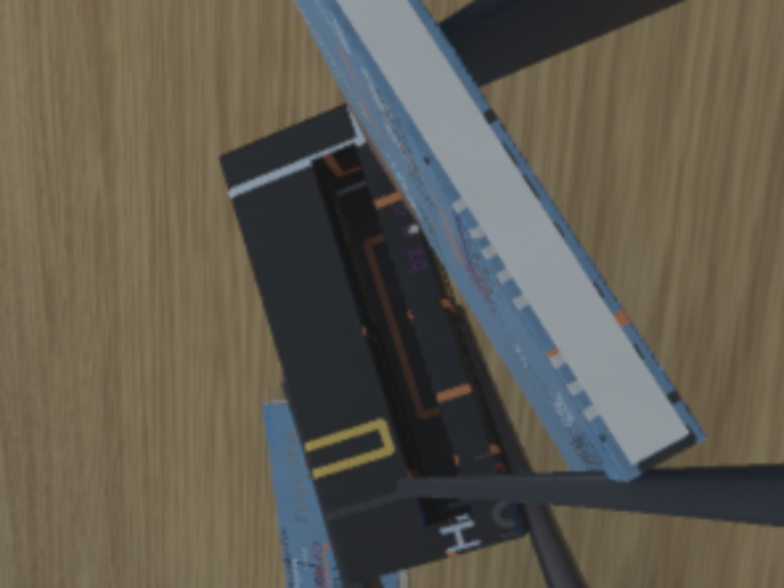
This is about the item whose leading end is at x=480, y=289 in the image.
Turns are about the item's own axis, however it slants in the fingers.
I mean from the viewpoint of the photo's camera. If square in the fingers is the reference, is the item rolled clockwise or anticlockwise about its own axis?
Anticlockwise
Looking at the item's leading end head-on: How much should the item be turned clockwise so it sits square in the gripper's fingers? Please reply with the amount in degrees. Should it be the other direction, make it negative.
-27
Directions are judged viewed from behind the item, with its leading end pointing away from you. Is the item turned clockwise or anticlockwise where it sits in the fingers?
Anticlockwise
